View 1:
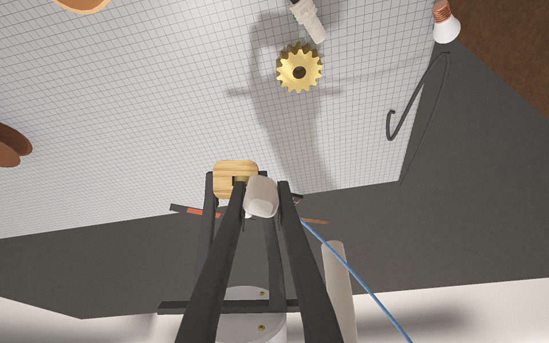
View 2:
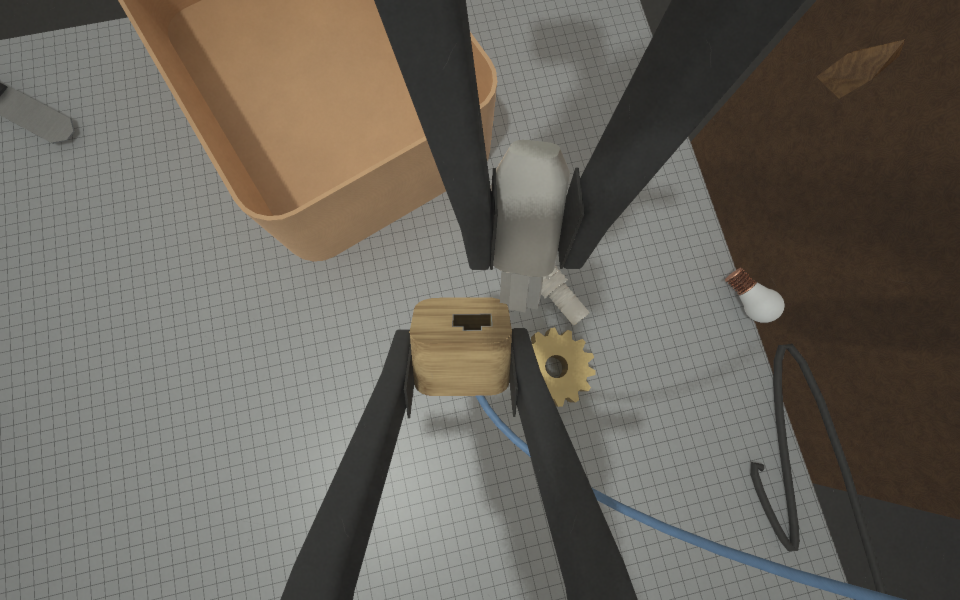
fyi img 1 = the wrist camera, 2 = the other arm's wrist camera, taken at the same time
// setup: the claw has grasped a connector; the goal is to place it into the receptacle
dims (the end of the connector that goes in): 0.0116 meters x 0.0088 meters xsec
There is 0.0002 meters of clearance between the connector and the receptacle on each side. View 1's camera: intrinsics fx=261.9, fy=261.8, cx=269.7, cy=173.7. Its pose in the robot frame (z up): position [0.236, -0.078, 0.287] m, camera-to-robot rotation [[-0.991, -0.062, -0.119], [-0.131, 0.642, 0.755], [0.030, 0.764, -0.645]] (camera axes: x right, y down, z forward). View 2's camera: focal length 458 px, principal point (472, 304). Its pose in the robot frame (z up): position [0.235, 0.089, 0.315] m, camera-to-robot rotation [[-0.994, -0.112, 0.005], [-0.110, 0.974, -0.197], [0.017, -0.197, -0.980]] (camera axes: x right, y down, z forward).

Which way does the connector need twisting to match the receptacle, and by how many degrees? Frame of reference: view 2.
Counterclockwise, 16°

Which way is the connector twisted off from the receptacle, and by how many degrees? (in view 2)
Clockwise, 16°

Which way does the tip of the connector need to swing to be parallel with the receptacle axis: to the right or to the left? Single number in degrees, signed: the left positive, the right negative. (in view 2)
-1

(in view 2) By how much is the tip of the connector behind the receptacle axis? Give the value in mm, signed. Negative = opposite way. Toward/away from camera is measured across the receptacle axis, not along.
1.8

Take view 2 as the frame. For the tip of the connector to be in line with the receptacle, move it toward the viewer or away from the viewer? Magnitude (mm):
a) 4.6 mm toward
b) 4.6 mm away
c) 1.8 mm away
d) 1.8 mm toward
d

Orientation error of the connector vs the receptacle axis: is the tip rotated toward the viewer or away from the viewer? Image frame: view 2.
away

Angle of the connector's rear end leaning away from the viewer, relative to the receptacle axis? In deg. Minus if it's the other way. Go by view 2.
-13

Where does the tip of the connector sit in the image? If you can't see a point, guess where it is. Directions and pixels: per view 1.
(261, 180)

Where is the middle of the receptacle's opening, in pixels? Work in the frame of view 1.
(240, 181)

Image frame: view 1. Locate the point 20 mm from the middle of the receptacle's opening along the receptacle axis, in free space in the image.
(237, 183)

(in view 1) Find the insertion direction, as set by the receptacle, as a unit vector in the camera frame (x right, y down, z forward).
[-0.02, -0.03, 1.00]

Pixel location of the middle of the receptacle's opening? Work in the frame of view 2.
(472, 320)

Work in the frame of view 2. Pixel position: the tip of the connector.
(520, 299)

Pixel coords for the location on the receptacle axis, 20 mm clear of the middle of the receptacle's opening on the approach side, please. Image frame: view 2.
(471, 262)

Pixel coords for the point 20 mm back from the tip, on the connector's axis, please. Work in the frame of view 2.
(525, 246)

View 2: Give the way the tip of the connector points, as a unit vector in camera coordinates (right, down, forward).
[0.00, 0.72, 0.69]

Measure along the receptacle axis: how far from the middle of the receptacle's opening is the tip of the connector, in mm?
6.9 mm

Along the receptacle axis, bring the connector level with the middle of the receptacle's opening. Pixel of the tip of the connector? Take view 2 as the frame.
(519, 318)

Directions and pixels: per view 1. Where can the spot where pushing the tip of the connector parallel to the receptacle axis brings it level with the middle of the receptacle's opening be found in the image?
(262, 179)

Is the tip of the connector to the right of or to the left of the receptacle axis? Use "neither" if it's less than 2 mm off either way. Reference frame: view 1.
right

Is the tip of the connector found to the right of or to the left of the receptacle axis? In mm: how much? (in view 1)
14.9 mm right
